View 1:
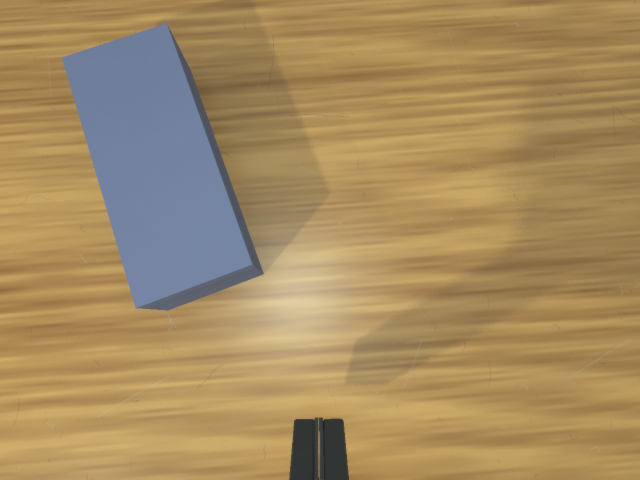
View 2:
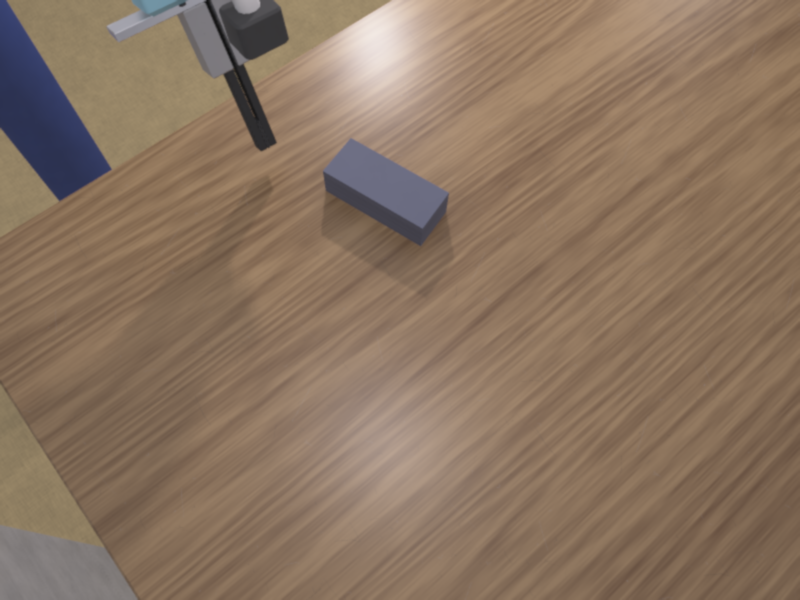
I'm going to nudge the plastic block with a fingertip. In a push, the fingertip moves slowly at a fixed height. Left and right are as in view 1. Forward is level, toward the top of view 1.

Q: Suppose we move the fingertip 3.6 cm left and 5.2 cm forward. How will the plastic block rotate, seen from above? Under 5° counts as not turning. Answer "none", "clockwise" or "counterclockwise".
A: none

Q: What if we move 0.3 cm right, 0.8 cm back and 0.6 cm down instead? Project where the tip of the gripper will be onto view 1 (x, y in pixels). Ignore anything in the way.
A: (328, 454)

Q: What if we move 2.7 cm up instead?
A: (319, 463)

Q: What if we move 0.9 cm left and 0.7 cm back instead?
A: (289, 458)
